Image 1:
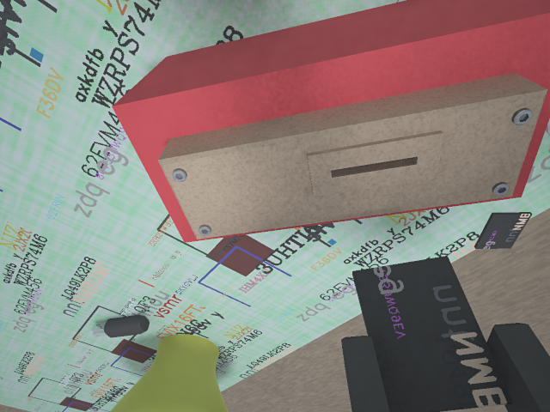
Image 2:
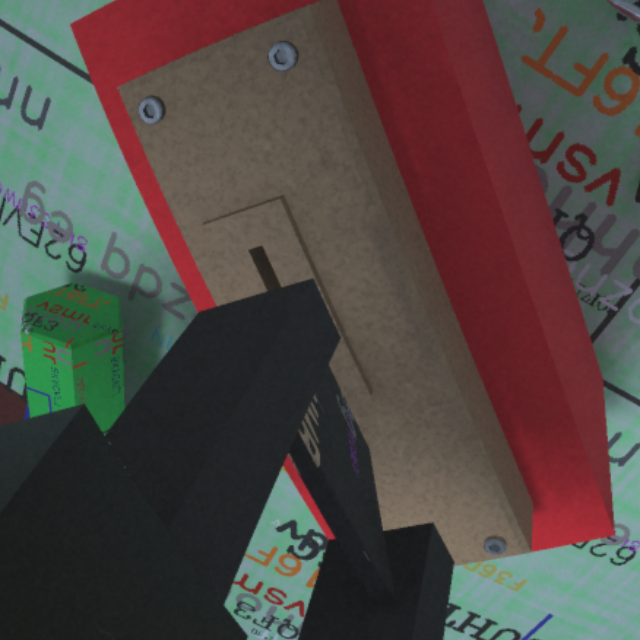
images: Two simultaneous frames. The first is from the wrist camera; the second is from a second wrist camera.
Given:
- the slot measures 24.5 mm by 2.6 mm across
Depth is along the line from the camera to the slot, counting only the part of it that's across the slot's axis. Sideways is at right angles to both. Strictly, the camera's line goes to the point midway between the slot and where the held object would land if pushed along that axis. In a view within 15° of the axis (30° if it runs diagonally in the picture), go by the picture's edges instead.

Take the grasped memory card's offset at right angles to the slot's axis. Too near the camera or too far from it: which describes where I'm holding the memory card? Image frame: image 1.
Too far from it.
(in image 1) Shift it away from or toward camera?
Toward
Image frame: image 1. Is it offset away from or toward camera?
Away
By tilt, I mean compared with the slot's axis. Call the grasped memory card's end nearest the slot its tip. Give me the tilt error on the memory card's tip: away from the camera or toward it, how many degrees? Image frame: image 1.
Toward the camera, 19°
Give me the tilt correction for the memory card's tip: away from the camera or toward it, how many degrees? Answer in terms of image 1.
Away from the camera, 19°
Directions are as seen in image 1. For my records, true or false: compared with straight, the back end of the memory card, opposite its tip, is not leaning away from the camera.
False
